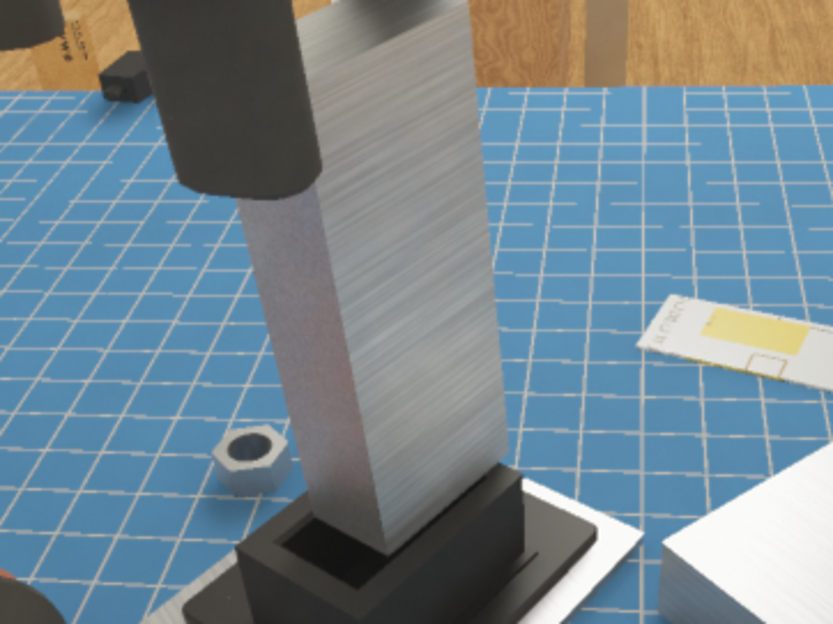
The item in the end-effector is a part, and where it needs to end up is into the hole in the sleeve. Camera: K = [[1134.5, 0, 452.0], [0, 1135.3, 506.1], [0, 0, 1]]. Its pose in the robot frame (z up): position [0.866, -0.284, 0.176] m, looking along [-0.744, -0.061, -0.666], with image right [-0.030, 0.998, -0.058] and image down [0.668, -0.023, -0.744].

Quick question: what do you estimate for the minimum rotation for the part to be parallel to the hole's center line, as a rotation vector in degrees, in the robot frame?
[-3, 1, 0]
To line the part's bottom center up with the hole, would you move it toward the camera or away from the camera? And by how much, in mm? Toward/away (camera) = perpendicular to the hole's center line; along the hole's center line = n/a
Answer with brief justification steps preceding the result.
Bottom at (413,483), hole at (382,509)
Gap along the axis ≈ 1.0 mm
Pushed straight in, it lands at (413,487)
Its miss has a component of 17.8 px away from the camera
Scale that way ≈ 3.36 px/mm
Offset = 17.8 / 3.36 = 5.3 mm
=> Toward, 5.3 mm
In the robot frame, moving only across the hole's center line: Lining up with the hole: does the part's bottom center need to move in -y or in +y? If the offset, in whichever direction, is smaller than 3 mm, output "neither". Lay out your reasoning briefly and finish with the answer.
Move right ≈ -6.6 mm, along [-0.14, 0.99, 0.00]
Move away from the camera ≈ -5.3 mm, along [-0.99, -0.14, 0.00]
y: -6.6 × 0.99 + -5.3 × -0.14 = -5.8 mm
=> -y
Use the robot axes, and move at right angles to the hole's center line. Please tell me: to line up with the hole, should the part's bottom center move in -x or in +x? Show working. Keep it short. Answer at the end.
Move right ≈ -6.6 mm, along [-0.14, 0.99, 0.00]
Move away from the camera ≈ -5.3 mm, along [-0.99, -0.14, 0.00]
x: -6.6 × -0.14 + -5.3 × -0.99 = 6.2 mm
=> +x
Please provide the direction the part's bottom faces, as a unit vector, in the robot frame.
[0.01, 0.05, -1.00]
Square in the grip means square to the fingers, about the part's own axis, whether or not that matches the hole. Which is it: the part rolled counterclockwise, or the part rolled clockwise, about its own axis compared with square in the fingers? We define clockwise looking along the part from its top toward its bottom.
Clockwise
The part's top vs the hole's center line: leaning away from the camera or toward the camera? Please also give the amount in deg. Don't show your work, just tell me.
Away, 1°
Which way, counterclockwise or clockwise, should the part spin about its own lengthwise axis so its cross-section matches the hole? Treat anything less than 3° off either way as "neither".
neither
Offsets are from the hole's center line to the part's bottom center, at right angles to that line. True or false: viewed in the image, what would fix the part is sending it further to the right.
False
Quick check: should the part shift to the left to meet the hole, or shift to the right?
It should shift to the left.
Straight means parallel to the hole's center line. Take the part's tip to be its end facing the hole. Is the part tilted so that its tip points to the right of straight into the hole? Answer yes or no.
yes
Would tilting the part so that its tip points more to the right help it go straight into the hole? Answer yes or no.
no
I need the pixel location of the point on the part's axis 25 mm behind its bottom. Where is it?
(396,379)
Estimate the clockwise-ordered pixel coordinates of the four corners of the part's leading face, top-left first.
(313,516), (435,420), (509,452), (388,556)
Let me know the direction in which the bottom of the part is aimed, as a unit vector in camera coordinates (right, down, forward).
[0.10, 0.75, 0.65]
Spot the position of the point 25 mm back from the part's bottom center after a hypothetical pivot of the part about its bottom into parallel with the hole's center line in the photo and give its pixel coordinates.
(402,379)
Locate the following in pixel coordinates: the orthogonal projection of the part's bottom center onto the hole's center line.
(381,505)
